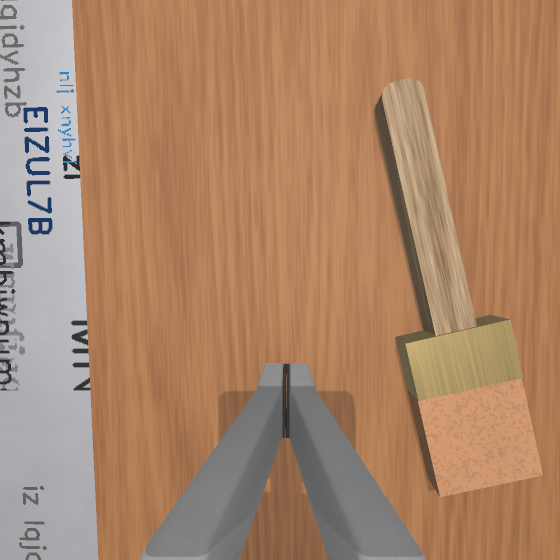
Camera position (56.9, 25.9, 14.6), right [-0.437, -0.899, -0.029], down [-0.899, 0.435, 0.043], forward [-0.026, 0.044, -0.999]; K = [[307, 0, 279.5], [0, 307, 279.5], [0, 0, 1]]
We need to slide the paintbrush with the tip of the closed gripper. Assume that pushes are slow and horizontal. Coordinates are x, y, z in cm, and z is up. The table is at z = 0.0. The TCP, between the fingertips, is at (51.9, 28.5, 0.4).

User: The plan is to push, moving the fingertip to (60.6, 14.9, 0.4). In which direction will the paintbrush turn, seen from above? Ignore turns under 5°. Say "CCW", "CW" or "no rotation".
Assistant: CW
